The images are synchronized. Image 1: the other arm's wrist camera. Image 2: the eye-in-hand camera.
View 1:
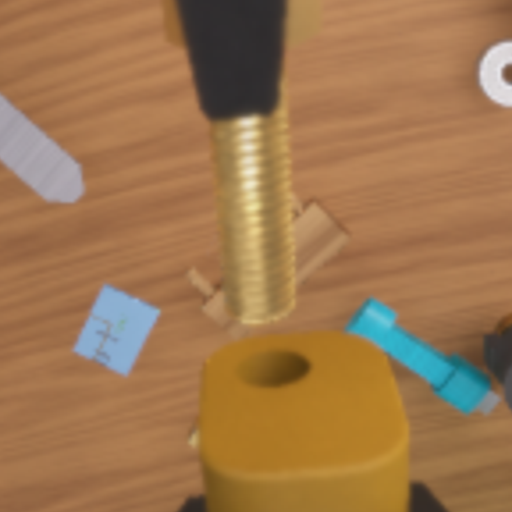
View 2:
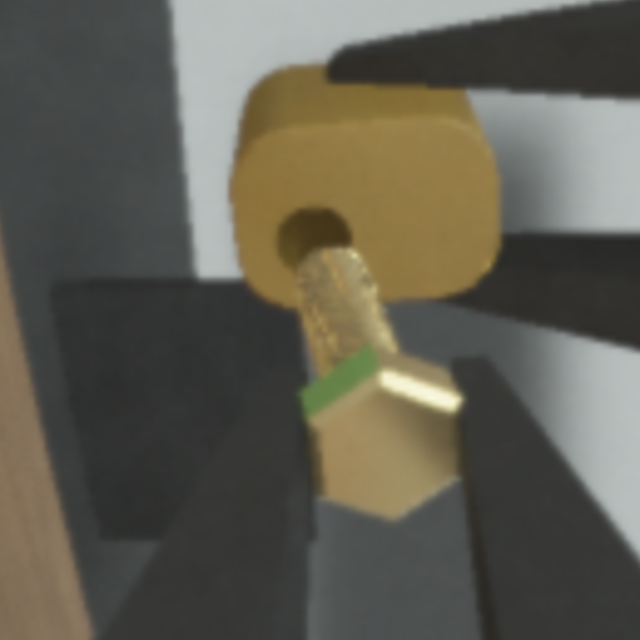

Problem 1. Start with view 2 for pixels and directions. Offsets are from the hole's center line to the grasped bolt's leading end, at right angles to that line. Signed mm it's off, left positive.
-2 mm
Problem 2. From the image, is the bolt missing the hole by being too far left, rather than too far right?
No
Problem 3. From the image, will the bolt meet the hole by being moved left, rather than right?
Yes
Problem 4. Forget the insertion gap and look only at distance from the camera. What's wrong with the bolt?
Too far from the camera.
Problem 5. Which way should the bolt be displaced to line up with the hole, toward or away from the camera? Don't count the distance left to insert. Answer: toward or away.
toward
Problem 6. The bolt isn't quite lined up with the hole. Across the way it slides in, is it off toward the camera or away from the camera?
away
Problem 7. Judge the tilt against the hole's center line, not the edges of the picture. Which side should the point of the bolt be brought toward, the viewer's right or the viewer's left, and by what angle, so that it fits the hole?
The viewer's right, 6°
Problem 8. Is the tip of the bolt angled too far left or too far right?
Too far left
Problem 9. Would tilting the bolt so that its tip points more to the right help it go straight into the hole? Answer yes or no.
yes
